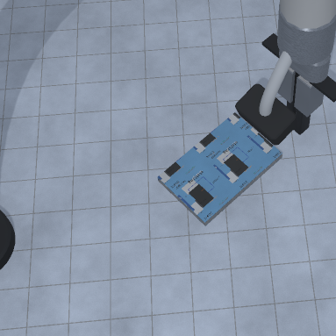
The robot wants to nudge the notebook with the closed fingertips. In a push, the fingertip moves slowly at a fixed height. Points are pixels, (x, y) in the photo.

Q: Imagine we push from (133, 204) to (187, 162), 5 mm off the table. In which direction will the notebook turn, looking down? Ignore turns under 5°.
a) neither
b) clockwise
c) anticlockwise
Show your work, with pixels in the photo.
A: In the photo, it goes mostly right.
The center of mass is at (220, 167).
The push's line passes above the center of mass.
Pushing right, above the center of mass, turns it clockwise.
Answer: b
